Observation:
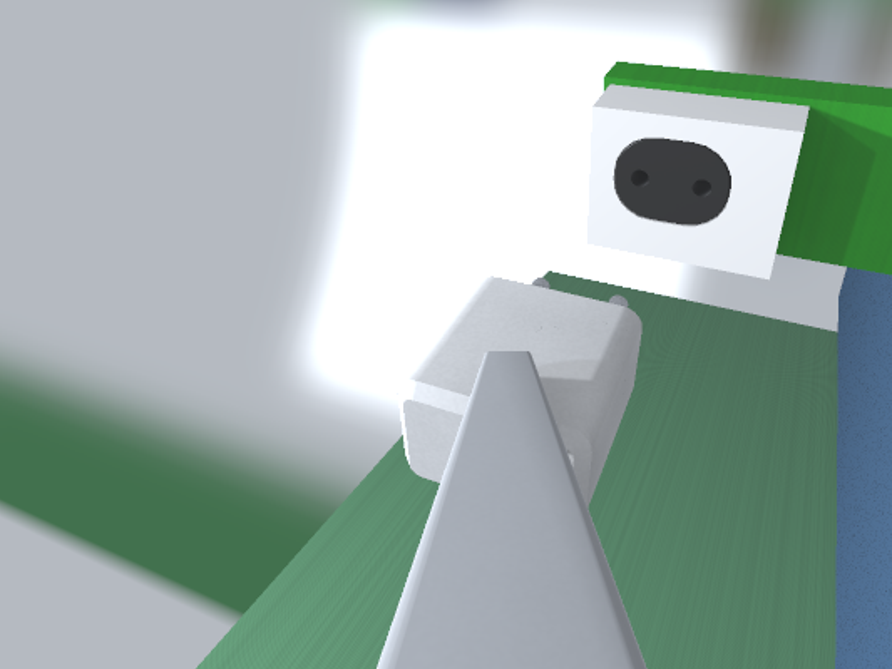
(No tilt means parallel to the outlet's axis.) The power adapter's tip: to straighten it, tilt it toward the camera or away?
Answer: Toward, by 2°.
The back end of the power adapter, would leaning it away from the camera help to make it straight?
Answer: Yes
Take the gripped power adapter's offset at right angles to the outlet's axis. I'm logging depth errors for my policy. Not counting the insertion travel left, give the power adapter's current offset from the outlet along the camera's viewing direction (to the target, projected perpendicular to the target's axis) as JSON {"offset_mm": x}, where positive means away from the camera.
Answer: {"offset_mm": -1}
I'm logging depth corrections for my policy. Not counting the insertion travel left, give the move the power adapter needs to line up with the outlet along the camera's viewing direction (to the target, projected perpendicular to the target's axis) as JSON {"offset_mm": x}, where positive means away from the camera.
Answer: {"offset_mm": 1}
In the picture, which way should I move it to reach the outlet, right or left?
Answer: right
